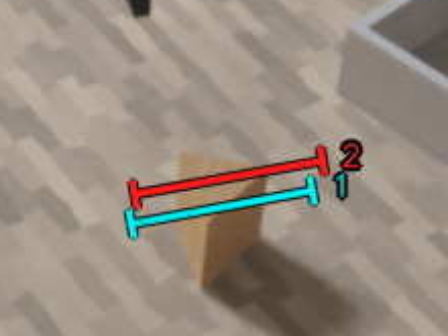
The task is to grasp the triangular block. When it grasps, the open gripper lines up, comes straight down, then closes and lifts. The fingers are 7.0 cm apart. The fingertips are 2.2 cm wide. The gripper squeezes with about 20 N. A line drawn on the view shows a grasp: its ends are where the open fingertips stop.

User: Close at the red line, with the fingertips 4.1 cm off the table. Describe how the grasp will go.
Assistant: The fingers miss it, and close on air.
